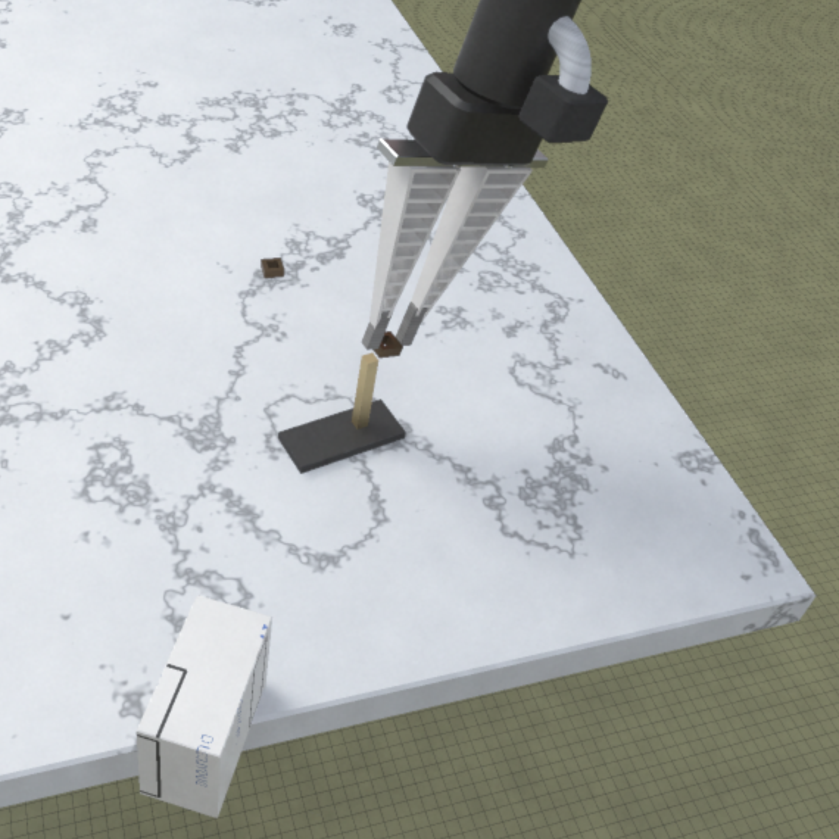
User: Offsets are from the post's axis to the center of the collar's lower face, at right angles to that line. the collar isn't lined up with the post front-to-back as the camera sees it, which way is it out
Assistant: forward, toward the camera
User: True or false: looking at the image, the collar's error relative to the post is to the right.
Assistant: True
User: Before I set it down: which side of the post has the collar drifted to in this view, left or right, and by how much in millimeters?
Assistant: Right, 7 millimeters
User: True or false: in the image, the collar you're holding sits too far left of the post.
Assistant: False
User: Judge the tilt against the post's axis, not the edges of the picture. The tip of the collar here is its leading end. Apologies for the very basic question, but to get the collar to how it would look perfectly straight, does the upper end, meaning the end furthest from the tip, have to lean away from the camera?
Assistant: No
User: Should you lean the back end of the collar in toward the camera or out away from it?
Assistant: toward
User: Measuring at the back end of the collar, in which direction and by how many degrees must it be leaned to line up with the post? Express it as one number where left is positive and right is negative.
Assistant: +10.6°
